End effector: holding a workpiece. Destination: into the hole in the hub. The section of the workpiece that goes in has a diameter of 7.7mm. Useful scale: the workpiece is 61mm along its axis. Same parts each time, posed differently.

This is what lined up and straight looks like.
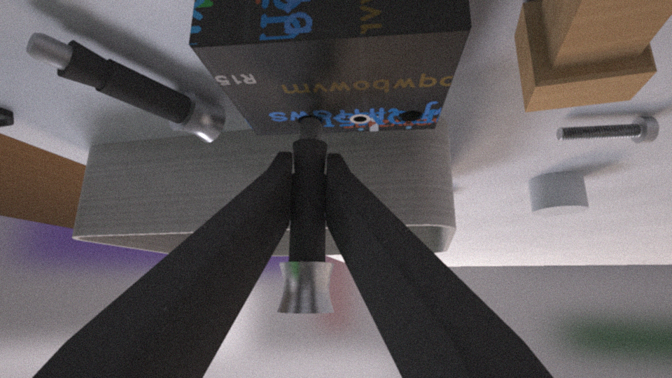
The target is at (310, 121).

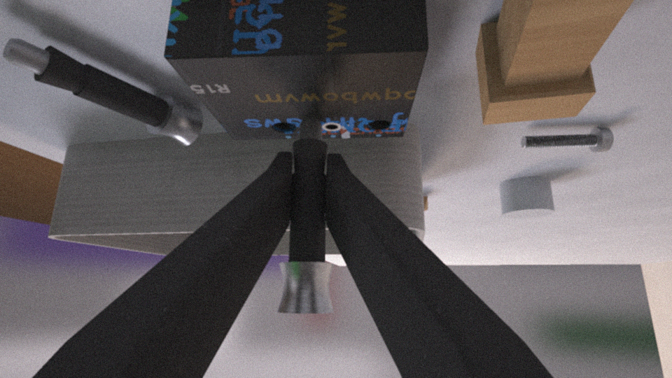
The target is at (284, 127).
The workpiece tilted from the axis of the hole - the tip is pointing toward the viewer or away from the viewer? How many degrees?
0°
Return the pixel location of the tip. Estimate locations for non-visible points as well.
(310, 121)
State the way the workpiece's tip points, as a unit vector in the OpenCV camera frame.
[0.01, -0.96, 0.26]

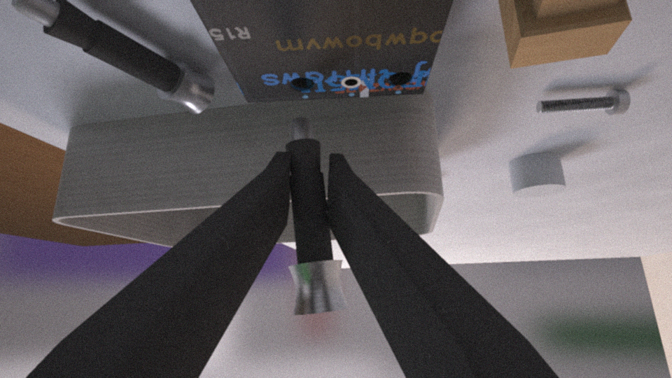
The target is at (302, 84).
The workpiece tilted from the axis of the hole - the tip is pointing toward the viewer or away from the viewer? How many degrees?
Toward, 2°
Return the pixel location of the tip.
(300, 121)
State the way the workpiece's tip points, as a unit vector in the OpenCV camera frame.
[-0.12, -0.96, 0.24]

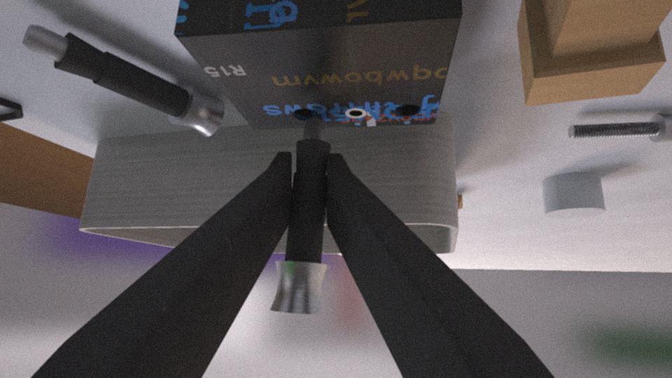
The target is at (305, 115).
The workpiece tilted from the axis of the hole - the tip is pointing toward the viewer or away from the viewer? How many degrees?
0°
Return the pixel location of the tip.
(315, 121)
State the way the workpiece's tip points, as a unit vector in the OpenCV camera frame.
[0.07, -0.96, 0.26]

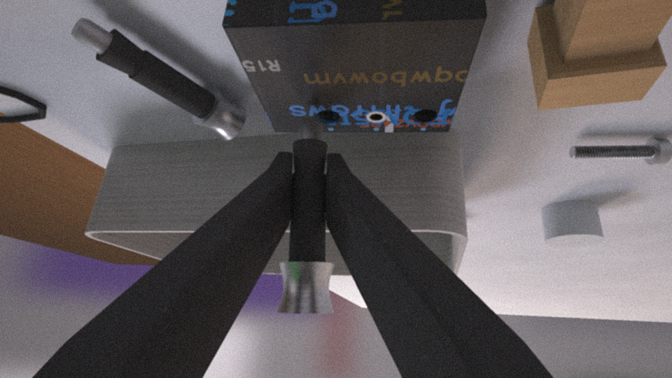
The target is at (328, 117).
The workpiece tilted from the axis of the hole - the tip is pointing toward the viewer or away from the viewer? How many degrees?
Toward, 6°
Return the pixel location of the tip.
(310, 121)
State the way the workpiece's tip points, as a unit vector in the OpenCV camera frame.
[0.01, -0.96, 0.27]

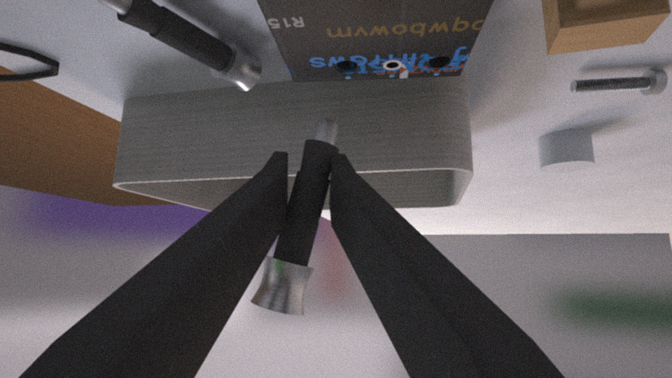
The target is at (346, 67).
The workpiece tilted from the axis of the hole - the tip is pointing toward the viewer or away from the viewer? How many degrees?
0°
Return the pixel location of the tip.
(328, 122)
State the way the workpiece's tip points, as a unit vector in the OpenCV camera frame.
[0.25, -0.95, 0.19]

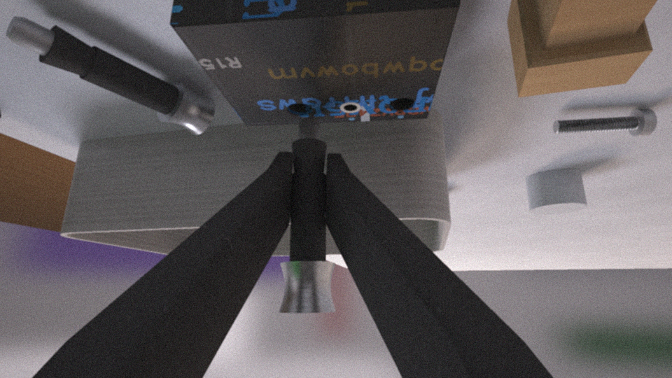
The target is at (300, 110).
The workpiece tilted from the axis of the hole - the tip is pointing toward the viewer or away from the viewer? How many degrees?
0°
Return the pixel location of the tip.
(309, 121)
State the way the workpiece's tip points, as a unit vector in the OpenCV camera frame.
[-0.01, -0.96, 0.28]

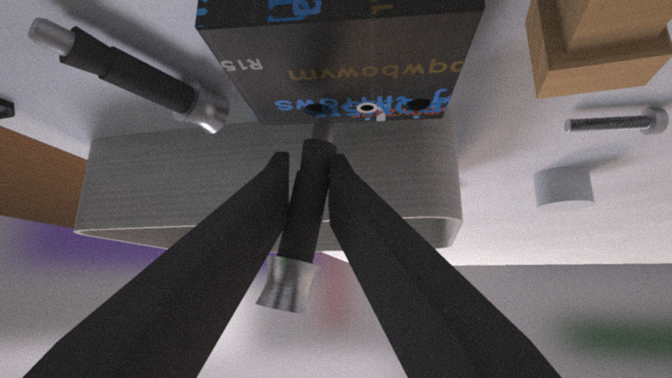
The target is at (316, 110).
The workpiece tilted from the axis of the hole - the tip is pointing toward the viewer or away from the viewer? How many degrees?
Away, 1°
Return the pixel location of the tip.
(325, 123)
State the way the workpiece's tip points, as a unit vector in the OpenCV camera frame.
[0.19, -0.94, 0.28]
